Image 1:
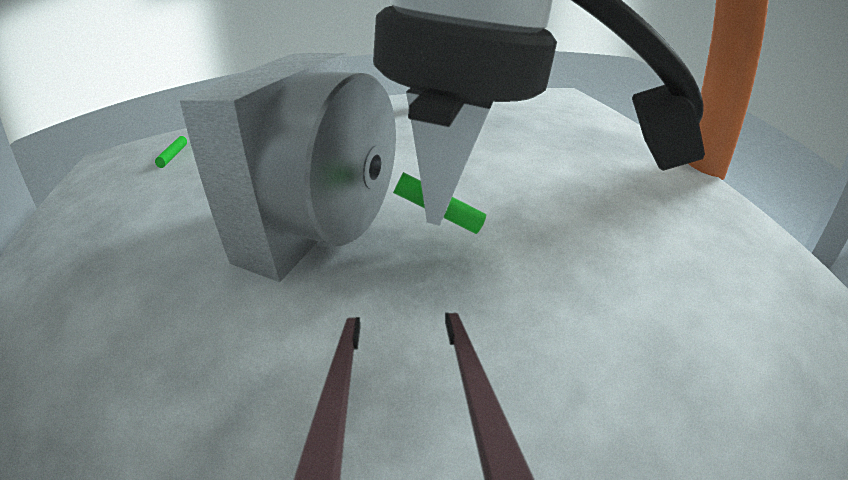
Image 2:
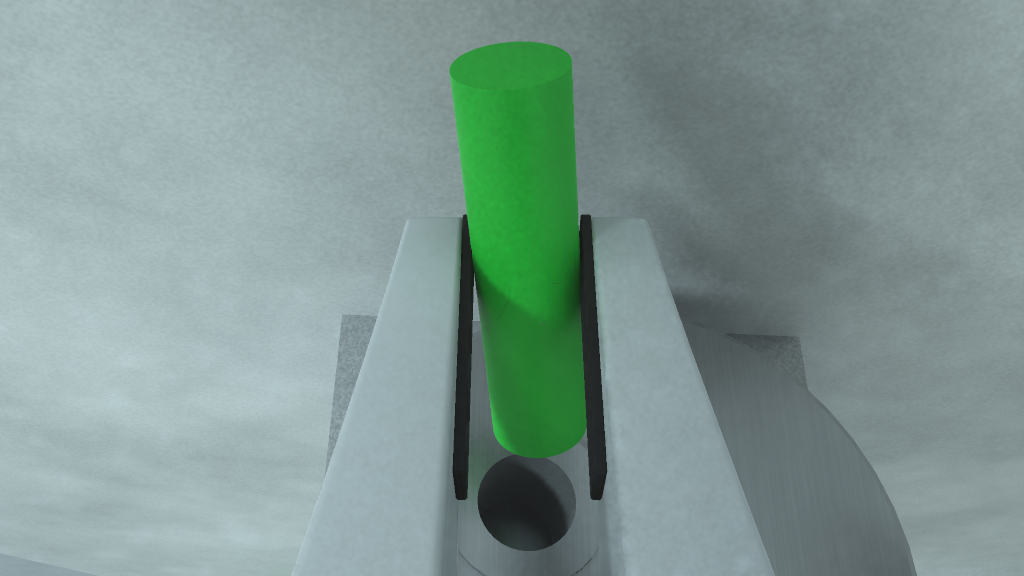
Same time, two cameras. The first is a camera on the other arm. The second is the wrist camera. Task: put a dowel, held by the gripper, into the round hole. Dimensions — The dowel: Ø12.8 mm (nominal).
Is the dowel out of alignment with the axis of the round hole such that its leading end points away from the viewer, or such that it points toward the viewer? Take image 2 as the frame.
Toward

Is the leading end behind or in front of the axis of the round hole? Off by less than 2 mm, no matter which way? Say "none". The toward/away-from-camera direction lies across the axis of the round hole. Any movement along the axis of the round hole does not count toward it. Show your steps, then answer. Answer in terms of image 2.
Image 2: leading end at [539, 423], round hole at [527, 500]
Image 1: leading end at [397, 182], round hole at [375, 167]
Let g be the gap along the axis, d the offset away from image 2's camera, and s the offset to the right in image 2
s ≈ -2.0 mm
In image 2 it looks 10.2 mm out along the axis: 0.3 g + 0.95 d + 0.02 s = 10.2
In image 1 it looks 13.6 mm out along the axis: 0.9 g + 0.08 d - 0.43 s = 13.6
Solving: g = 13.6 mm, d = 6.5 mm
=> Behind

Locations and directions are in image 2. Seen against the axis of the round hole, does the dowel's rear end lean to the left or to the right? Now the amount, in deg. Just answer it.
Left, 17 degrees
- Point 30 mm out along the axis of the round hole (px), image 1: [426, 176]
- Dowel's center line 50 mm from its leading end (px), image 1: [478, 222]
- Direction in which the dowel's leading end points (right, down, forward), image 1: [-0.89, -0.44, -0.12]
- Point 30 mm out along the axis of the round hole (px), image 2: [555, 426]
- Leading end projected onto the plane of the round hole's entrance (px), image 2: [528, 456]
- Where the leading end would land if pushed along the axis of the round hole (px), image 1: [375, 178]

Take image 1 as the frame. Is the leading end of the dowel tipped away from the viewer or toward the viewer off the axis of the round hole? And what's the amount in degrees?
Toward, 22 degrees

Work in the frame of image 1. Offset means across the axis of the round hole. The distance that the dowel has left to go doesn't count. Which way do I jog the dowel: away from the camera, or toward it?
toward

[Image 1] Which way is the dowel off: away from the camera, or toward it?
away

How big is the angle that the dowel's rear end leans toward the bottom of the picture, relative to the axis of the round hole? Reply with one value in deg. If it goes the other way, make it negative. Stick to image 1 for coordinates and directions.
16
